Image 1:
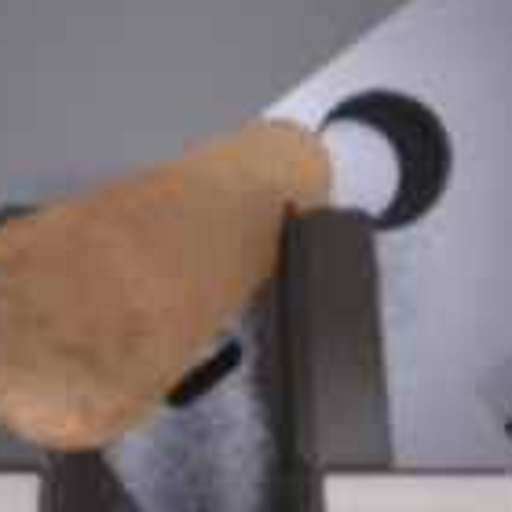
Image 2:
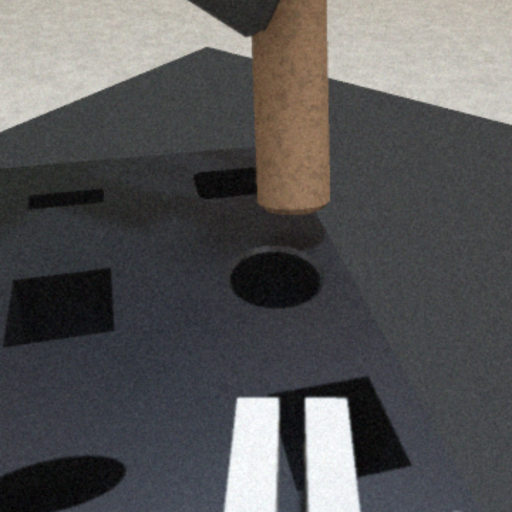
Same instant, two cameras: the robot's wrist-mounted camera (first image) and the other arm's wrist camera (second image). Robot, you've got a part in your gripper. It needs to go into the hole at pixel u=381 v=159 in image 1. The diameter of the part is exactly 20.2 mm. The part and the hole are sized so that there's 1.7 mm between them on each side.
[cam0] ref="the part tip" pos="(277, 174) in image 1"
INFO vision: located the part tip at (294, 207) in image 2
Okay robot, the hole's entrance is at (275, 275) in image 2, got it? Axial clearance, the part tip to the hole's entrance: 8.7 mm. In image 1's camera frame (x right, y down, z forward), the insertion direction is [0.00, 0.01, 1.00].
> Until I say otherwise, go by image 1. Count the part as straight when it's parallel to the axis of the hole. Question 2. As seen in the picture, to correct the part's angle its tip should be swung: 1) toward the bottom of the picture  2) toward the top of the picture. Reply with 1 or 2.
1
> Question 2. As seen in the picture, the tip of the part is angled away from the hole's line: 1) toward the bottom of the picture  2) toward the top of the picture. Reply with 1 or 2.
2
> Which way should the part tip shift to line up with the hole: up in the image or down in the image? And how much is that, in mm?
3.0 mm up
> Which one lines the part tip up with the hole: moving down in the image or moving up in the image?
Up
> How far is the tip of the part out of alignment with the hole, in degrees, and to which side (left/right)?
15.7 degrees, right
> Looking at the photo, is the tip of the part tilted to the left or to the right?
To the right.
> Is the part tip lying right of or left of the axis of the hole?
Left
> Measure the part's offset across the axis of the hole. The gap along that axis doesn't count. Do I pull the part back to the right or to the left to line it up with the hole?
right
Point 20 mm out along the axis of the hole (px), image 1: (404, 151)
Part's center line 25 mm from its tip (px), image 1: (246, 196)
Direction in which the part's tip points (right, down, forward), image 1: [0.27, -0.18, 0.95]
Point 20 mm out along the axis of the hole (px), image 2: (278, 210)
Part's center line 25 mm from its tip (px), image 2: (291, 118)
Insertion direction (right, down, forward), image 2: [-0.04, 0.87, 0.49]
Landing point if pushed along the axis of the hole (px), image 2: (292, 233)
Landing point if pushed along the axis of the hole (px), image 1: (272, 176)
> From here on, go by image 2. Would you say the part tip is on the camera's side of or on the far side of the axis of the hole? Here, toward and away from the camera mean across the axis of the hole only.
Far side
